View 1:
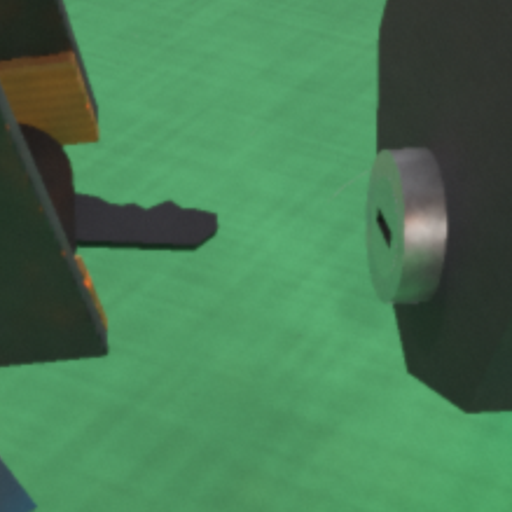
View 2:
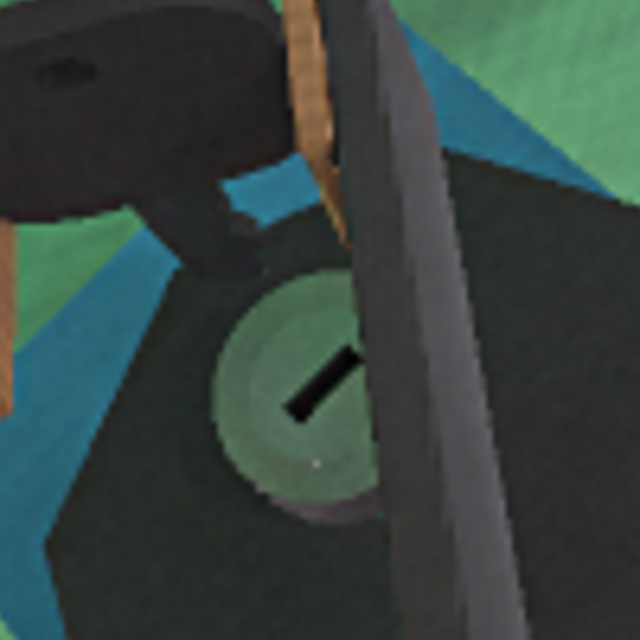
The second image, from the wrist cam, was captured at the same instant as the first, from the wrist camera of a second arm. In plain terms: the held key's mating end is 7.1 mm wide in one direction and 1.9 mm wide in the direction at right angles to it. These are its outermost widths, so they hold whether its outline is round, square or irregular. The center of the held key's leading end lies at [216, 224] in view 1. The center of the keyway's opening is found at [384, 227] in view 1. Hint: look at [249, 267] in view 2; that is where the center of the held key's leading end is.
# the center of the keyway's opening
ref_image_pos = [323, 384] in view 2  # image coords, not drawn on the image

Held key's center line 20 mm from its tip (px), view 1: [63, 218]
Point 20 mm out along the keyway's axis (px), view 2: [238, 292]
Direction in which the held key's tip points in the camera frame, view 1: [0.98, -0.01, 0.19]
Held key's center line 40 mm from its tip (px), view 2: [55, 45]
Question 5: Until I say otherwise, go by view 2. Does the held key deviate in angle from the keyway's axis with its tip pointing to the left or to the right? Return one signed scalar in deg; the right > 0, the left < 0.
-3.3
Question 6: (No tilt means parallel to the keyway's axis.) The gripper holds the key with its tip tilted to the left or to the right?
The tip is tilted to the left.
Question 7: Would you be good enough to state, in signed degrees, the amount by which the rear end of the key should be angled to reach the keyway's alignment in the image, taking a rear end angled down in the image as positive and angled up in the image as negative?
-3.8°
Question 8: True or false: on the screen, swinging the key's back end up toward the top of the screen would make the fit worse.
False
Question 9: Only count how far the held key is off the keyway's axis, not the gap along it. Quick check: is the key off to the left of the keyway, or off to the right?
It's off to the right.
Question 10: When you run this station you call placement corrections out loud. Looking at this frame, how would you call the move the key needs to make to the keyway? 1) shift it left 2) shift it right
1
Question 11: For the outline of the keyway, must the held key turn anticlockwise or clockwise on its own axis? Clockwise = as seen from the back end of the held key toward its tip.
Anticlockwise
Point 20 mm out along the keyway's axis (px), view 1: [234, 233]
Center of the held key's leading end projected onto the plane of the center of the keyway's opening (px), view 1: [381, 217]
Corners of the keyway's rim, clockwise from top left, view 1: [378, 205], [392, 233], [390, 249], [376, 221]
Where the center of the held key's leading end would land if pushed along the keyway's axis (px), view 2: [343, 370]
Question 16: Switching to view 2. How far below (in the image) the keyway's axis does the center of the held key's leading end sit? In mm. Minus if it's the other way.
-0.9
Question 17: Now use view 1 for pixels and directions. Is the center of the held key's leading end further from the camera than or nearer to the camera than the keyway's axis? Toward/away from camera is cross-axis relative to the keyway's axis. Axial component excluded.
Further
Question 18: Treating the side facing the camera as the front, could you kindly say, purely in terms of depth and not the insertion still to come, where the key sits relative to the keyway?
Behind it
